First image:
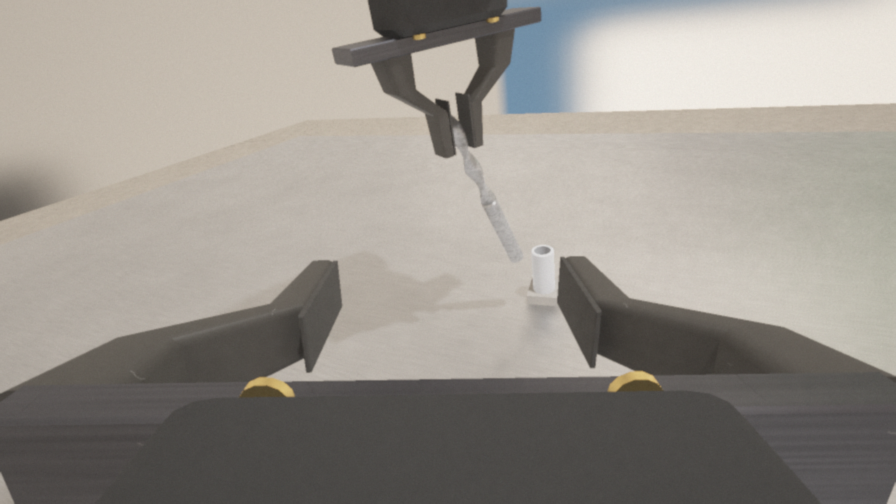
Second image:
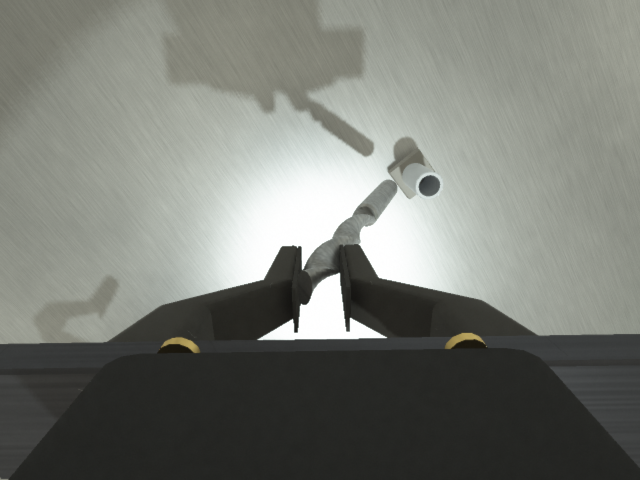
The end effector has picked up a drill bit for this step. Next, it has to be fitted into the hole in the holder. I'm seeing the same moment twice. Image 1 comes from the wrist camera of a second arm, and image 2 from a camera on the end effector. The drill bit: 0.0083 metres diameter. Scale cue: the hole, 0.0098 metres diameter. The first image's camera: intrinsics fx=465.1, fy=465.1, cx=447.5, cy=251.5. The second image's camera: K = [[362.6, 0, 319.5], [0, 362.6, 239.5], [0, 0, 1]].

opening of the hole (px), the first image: (542, 250)
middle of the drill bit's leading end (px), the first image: (517, 258)
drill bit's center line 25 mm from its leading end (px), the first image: (501, 227)
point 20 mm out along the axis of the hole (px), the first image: (541, 220)
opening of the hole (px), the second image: (429, 185)
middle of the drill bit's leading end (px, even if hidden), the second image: (388, 188)
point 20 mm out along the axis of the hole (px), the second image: (443, 195)
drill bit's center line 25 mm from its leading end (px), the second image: (377, 201)
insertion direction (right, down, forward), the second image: [0.00, -0.34, 0.94]
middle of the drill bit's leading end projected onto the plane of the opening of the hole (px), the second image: (387, 186)
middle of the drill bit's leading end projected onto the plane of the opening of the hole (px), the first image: (517, 263)
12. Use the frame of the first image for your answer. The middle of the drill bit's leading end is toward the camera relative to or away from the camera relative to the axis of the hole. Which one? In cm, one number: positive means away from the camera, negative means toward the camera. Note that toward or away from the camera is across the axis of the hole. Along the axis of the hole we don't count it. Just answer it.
-1.2
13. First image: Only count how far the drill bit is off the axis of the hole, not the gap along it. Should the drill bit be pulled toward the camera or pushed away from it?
pushed
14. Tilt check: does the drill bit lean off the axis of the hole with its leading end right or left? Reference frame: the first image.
right
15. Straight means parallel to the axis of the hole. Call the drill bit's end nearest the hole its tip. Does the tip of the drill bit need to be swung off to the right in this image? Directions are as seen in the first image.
No.
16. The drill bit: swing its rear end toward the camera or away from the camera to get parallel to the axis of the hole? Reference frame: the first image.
away
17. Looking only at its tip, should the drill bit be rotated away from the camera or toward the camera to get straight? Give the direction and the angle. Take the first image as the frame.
Toward the camera, 14°
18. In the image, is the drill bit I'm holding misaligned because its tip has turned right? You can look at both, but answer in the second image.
Yes
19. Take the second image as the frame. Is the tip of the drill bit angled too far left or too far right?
Too far right
